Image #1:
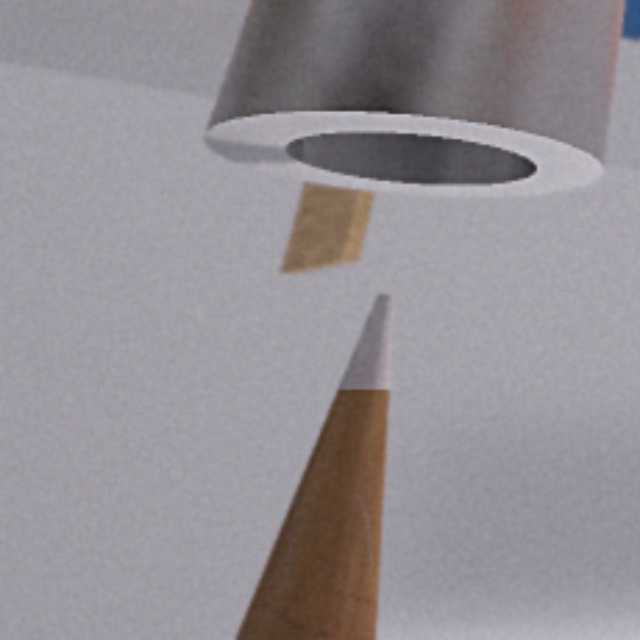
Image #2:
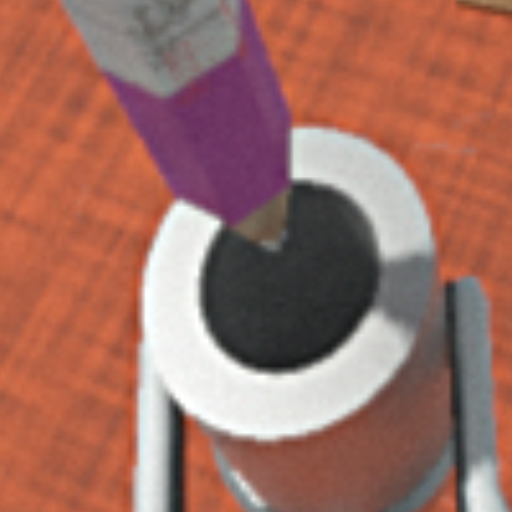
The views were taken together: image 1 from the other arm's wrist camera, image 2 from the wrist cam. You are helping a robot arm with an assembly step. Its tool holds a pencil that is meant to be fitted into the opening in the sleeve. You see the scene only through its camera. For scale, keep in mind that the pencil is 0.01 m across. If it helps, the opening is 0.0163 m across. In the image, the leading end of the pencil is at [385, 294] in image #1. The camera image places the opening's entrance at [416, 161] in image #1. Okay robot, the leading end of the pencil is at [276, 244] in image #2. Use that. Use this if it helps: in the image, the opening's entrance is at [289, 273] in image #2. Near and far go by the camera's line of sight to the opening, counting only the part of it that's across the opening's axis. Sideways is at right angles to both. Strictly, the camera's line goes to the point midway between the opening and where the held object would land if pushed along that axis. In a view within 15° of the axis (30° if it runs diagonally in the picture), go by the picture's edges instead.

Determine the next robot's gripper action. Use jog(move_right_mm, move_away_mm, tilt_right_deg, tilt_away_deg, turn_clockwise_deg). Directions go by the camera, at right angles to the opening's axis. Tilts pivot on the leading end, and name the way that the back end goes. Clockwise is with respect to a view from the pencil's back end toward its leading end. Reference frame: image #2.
jog(0.0, 0.0, 0, 0, 0)

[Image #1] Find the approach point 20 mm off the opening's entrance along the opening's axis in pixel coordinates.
[335, 512]

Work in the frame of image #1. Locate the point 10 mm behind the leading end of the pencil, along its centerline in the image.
[342, 480]

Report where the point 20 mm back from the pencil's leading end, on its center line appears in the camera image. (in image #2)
[238, 164]

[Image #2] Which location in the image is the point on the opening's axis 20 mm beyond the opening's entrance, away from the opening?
[255, 200]

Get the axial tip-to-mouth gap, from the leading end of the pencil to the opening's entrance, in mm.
8.4

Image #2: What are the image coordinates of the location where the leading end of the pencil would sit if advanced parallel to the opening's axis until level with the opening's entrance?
[289, 273]

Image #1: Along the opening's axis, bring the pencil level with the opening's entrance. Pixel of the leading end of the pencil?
[416, 161]
